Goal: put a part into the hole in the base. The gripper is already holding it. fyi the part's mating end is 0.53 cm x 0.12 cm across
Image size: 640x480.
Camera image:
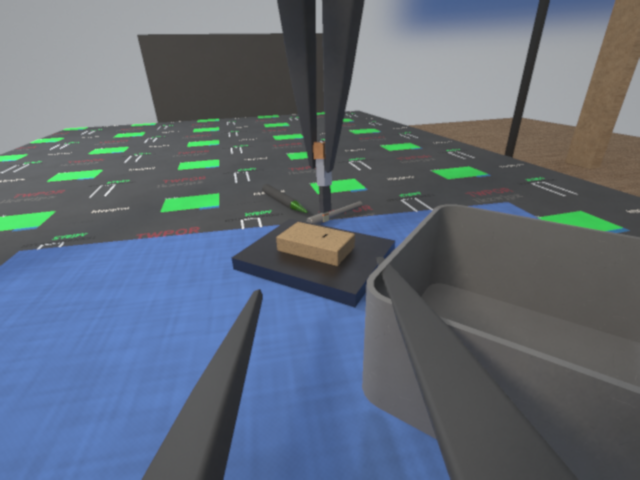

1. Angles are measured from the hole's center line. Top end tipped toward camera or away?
away
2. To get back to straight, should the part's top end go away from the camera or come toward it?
Toward
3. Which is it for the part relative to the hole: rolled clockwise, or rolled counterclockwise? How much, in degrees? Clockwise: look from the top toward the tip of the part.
Hard to tell from this view: somewhere between 65.0° clockwise and 2.0° clockwise. A closer look or another angle would help.
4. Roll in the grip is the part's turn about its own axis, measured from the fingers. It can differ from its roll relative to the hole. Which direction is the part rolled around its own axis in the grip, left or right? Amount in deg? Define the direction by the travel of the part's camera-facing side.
Hard to tell from this view: somewhere between 36.0° left and 27.0° right. A closer look or another angle would help.
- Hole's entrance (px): (325, 235)
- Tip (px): (326, 221)
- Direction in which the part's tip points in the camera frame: [0.04, 0.96, 0.29]
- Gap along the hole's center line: 12 mm
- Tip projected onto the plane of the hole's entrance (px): (326, 236)
